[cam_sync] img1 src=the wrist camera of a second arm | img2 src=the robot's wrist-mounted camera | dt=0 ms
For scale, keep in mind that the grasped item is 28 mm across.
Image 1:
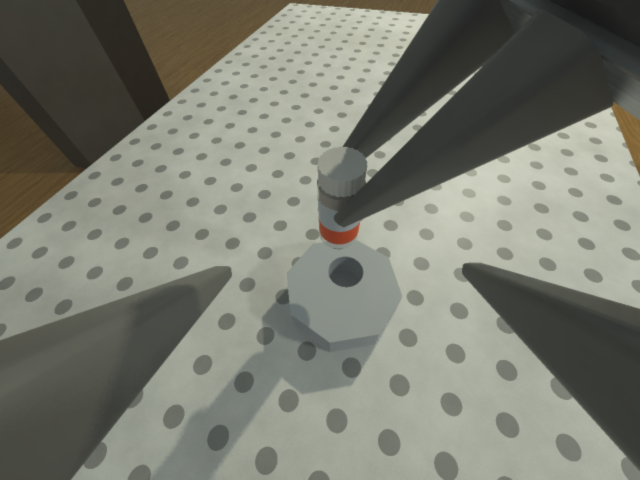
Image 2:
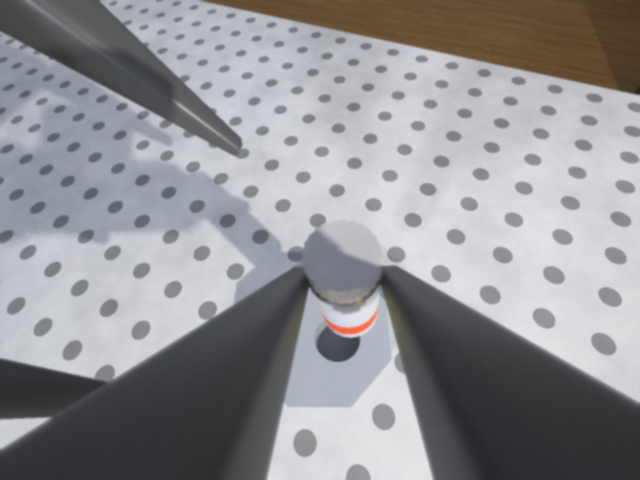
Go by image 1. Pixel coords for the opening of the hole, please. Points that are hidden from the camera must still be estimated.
[345, 271]
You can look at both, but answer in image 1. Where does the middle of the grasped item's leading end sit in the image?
[338, 234]
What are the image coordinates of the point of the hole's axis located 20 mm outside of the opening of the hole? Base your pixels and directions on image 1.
[346, 258]
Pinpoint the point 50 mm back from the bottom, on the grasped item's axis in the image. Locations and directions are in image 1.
[341, 186]
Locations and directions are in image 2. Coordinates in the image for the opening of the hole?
[337, 337]
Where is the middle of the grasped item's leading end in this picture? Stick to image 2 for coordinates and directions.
[349, 310]
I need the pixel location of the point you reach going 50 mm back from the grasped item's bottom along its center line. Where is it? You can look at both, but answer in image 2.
[344, 273]
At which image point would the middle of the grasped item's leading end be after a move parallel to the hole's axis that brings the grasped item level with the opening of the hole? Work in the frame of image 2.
[349, 328]
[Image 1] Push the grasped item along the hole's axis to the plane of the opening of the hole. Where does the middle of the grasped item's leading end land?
[337, 264]
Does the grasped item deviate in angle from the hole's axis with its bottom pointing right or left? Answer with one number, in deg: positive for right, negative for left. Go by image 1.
-0.7
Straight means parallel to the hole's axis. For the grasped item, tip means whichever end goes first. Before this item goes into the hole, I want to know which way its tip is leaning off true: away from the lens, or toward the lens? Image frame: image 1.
Away from the lens
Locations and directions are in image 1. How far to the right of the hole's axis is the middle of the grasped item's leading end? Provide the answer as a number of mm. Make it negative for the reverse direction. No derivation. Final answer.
-7.1
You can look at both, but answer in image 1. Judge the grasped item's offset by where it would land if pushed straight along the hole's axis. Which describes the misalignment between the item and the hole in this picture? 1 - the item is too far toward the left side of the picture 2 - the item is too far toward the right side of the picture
1
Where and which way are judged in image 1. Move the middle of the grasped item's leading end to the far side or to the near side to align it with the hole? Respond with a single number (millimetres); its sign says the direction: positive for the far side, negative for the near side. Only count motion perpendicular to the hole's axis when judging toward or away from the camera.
-6.3
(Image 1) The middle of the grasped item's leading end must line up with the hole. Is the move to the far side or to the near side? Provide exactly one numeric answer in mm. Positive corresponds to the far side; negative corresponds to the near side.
-6.3
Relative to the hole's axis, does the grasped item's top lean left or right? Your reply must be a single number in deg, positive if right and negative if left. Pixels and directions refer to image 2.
-2.9
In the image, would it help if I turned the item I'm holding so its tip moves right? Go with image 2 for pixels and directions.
No
